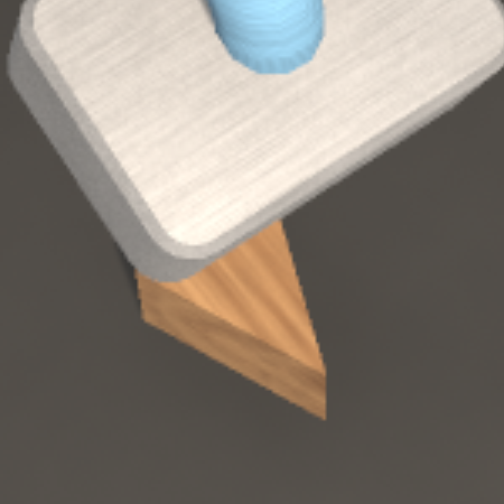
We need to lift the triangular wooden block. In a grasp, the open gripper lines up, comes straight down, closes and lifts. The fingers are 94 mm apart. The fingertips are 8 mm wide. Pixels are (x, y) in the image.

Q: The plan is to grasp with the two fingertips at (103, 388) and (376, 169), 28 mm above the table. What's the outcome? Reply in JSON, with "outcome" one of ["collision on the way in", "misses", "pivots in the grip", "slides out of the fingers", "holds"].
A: {"outcome": "holds"}
